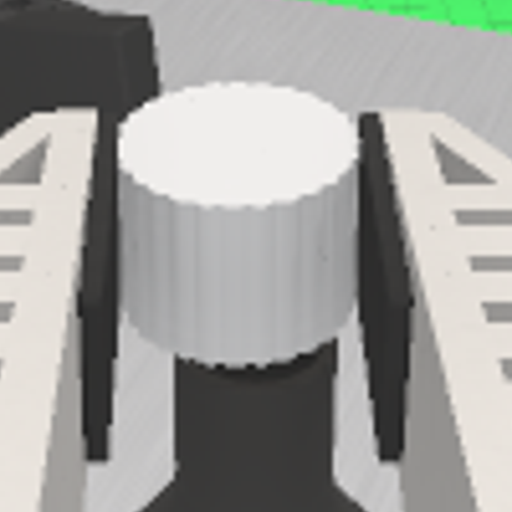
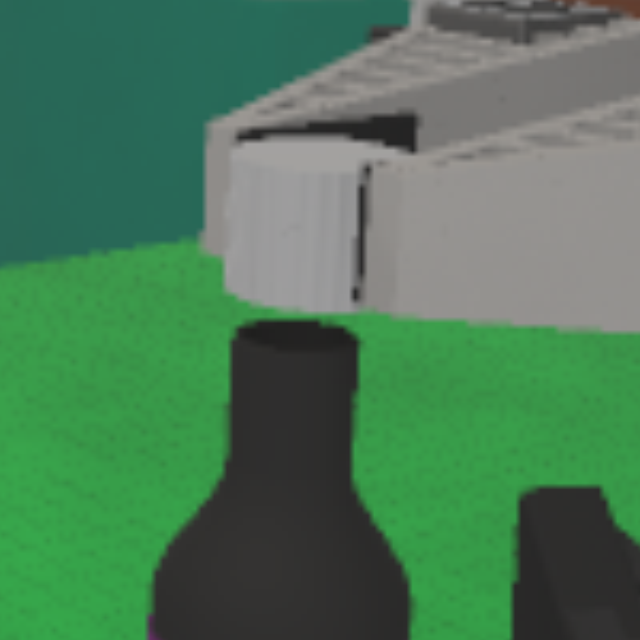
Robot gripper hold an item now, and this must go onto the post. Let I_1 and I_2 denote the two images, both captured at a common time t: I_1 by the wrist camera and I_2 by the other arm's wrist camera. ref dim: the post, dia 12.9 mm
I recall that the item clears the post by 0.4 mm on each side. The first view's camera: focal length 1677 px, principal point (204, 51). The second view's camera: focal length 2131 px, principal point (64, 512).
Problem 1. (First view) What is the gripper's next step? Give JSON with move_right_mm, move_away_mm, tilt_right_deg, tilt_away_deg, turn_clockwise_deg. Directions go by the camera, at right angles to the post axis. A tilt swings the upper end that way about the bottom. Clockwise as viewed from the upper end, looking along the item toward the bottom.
{"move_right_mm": 1.4, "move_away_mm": 0.8, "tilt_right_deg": 1, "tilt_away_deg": 0, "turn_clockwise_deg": 0}
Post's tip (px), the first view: (255, 339)
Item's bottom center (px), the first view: (237, 293)
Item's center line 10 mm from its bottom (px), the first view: (236, 182)
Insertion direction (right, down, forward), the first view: [0.01, 0.89, 0.46]
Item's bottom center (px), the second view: (313, 289)
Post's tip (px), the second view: (296, 335)
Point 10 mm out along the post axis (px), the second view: (302, 238)
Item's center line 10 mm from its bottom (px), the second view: (320, 190)
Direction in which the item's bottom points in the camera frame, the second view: [-0.03, 0.93, 0.36]
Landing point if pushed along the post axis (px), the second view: (310, 337)
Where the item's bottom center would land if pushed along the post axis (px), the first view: (237, 345)

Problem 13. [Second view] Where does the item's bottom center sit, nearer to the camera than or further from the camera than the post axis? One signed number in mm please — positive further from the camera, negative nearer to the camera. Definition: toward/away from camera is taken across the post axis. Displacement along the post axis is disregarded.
-0.6
